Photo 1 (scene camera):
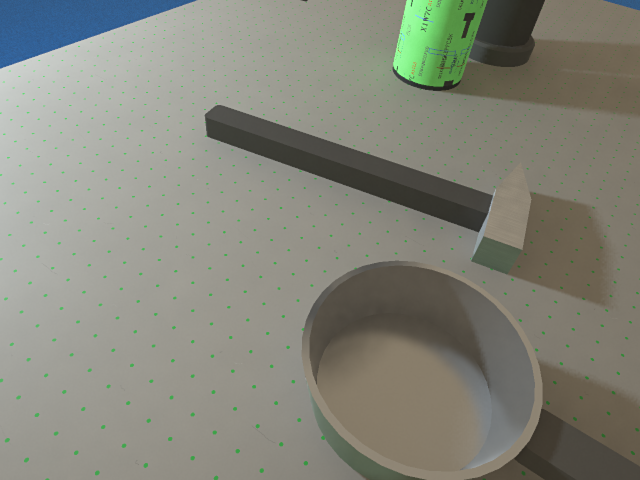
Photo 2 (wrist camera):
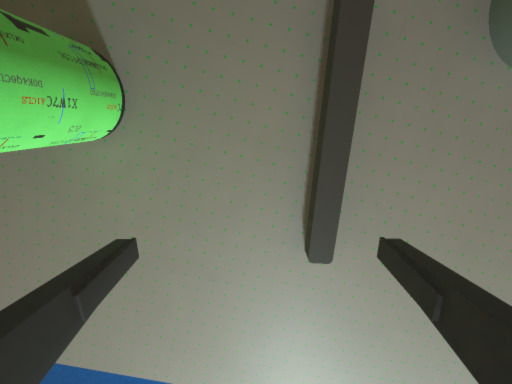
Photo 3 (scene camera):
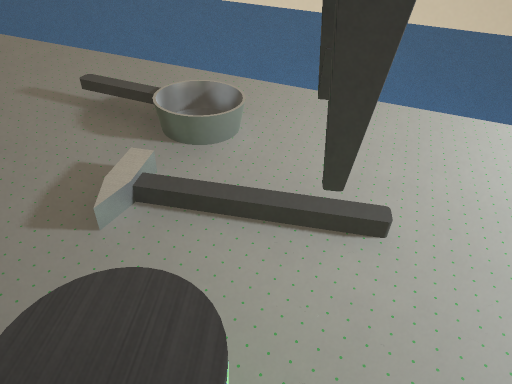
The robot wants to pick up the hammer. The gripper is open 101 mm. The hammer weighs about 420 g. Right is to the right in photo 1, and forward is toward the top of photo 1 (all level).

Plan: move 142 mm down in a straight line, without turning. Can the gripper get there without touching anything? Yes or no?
No
